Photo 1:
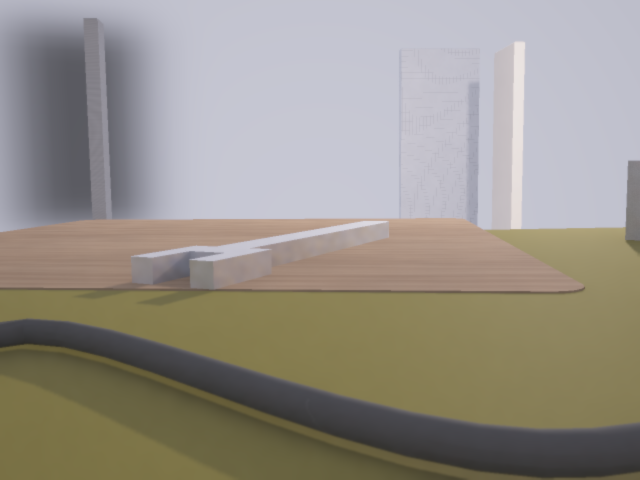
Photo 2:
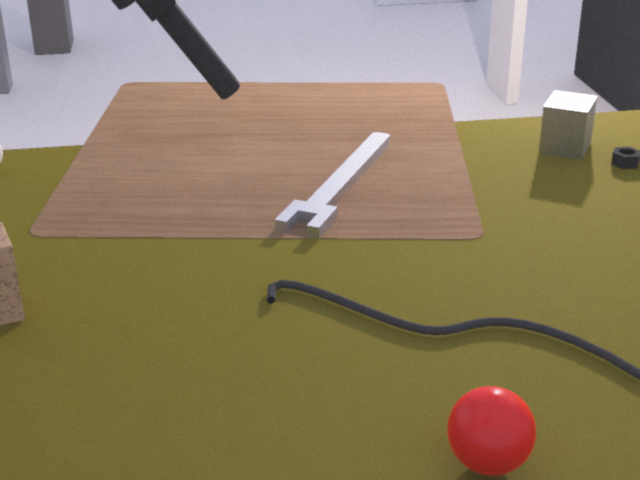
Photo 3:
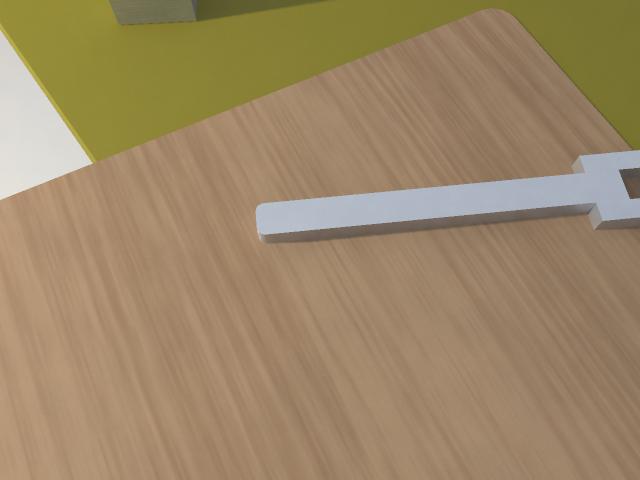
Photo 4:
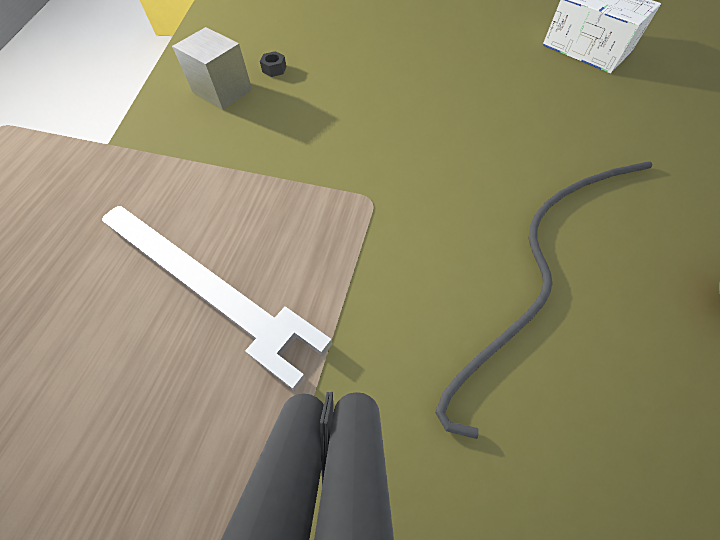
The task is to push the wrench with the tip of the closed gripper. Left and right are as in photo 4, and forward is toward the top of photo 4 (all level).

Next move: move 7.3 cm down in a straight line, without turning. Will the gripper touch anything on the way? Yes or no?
No
